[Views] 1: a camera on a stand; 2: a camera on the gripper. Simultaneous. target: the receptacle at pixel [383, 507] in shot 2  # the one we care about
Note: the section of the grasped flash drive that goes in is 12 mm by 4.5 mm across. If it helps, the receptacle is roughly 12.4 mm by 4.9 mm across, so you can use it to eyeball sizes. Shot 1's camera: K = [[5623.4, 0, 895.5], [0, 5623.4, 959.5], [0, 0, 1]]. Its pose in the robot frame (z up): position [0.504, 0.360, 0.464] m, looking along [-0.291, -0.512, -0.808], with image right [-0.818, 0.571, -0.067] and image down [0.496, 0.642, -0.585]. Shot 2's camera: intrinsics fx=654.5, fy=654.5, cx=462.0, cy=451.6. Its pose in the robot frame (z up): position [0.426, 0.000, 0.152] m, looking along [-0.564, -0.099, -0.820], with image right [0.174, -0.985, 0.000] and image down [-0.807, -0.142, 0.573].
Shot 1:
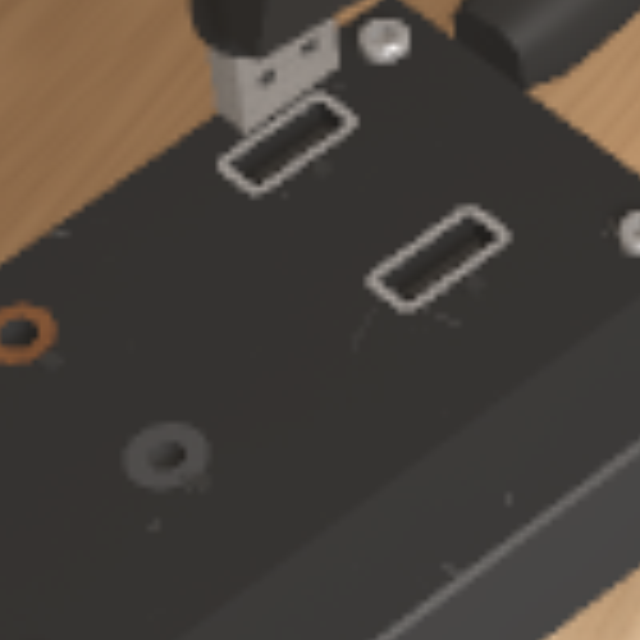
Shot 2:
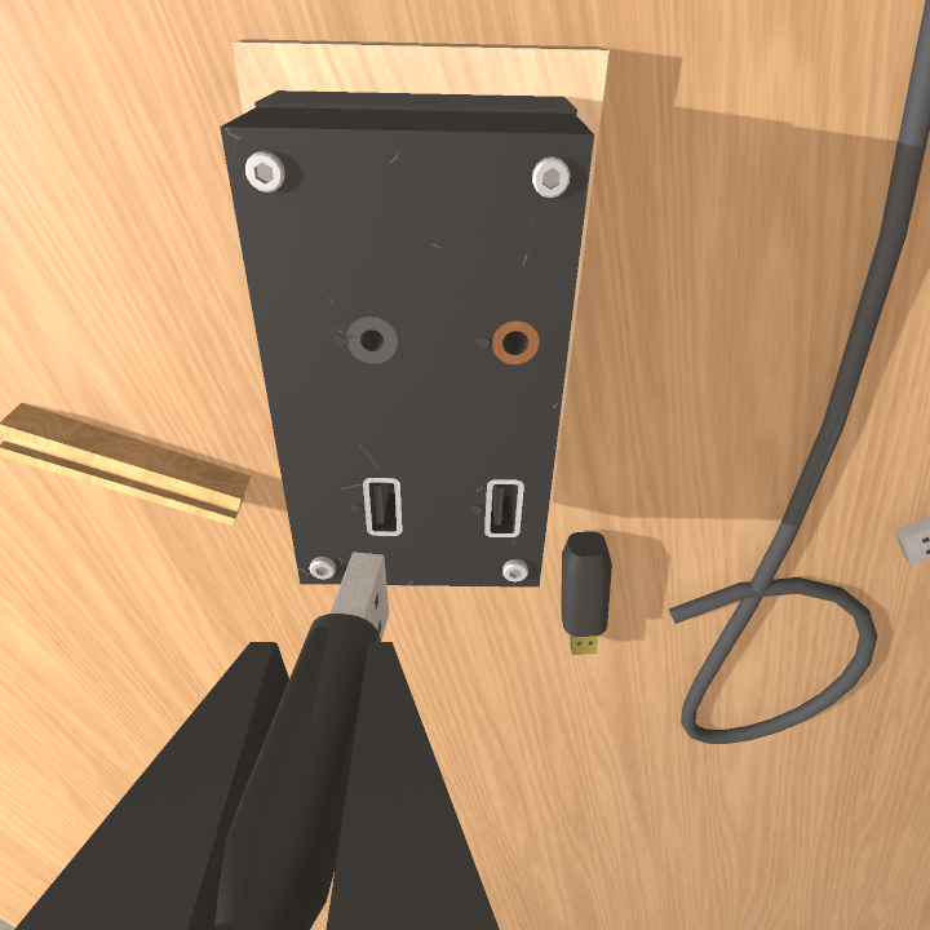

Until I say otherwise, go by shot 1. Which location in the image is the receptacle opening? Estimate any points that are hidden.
(438, 258)
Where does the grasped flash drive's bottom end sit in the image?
(277, 87)
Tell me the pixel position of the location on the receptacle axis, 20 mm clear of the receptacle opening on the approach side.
(411, 117)
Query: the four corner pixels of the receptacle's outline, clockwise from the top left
(376, 280), (469, 212), (501, 237), (408, 304)
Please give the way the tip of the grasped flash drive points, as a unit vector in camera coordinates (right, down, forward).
[-0.01, 0.51, 0.86]
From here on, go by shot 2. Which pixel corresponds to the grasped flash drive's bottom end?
(371, 583)
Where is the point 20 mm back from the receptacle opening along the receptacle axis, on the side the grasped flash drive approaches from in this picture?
(371, 583)
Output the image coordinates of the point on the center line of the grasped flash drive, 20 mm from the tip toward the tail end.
(331, 705)
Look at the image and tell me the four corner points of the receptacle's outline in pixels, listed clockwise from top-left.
(368, 482), (394, 482), (396, 531), (372, 531)
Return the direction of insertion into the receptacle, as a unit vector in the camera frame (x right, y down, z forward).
[0.00, -0.57, 0.82]
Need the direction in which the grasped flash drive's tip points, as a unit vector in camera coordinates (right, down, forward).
[0.12, -0.56, 0.82]
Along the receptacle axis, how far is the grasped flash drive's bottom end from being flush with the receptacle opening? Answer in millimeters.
32.1 mm
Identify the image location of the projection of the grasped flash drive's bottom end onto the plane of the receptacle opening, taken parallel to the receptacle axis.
(391, 454)
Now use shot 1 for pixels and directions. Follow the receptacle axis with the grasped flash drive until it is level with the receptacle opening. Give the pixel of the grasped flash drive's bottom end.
(328, 317)
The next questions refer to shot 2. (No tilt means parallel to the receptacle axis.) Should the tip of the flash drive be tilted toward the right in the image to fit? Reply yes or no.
no
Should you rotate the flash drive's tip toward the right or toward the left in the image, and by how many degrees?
Toward the left, 7°
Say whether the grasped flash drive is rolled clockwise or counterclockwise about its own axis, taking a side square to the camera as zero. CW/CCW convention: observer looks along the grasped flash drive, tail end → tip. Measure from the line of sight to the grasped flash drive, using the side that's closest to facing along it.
Counterclockwise
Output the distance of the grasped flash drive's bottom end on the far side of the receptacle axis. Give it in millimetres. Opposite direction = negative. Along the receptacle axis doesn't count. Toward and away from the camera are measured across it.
-12.9
